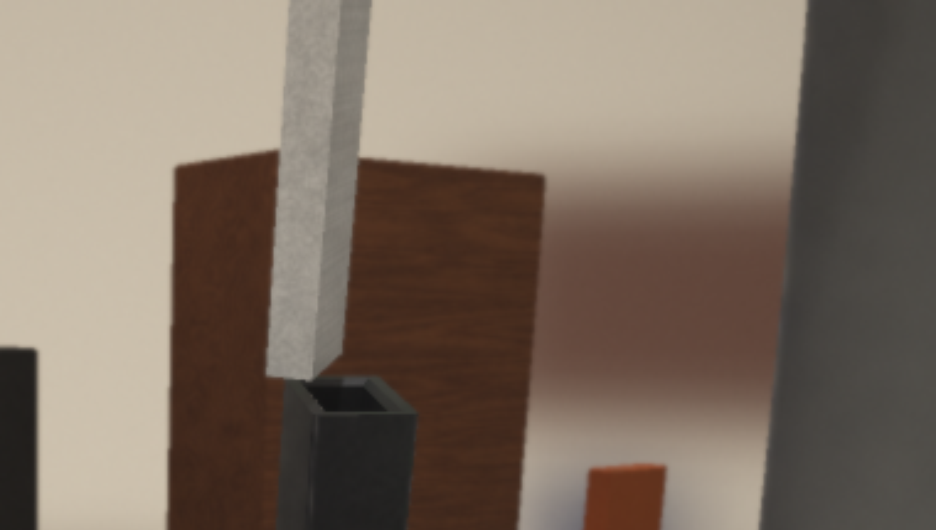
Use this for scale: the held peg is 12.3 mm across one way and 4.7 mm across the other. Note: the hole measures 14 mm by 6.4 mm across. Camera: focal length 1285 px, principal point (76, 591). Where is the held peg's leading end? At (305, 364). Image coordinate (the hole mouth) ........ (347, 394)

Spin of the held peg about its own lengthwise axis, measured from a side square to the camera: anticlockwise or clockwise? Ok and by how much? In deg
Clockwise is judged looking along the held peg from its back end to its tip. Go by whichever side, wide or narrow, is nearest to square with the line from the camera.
14° clockwise
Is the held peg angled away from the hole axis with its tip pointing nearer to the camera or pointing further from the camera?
Further
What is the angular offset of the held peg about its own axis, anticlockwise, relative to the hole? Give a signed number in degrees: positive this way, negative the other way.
-25
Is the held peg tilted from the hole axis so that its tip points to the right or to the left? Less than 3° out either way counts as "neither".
neither
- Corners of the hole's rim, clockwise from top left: (305, 379), (363, 379), (394, 409), (330, 409)
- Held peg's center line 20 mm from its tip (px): (320, 161)
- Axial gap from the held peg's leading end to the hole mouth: 3.1 mm
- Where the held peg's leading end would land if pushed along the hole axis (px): (303, 393)
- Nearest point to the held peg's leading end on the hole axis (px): (349, 364)
